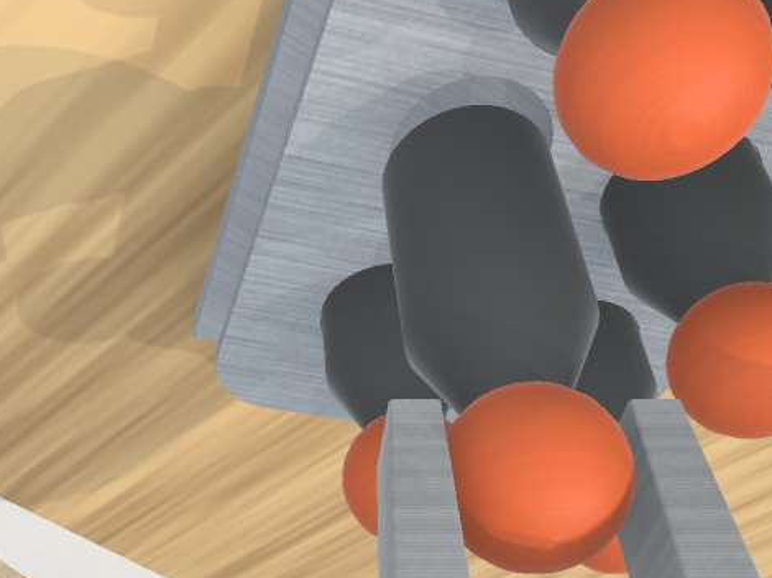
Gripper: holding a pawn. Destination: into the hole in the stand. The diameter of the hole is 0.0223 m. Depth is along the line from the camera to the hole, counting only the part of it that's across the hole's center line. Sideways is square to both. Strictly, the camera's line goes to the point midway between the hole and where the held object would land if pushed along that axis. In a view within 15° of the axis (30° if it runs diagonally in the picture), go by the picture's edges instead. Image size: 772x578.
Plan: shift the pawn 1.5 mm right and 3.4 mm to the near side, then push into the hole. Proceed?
Not yet. That move goes the wrong way. Shift the pawn 1.5 mm right and 3.4 mm to the far side. Then guide it straight in.
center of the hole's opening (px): (470, 149)
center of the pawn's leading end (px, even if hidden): (464, 176)
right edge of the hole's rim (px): (552, 124)
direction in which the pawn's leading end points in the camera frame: [0.00, -0.79, 0.61]
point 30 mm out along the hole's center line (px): (505, 299)
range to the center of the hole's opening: 15.4 cm
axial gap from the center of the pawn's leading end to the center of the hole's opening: 9.7 mm
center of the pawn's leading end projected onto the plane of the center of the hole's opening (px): (455, 132)
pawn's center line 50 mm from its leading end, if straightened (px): (533, 482)
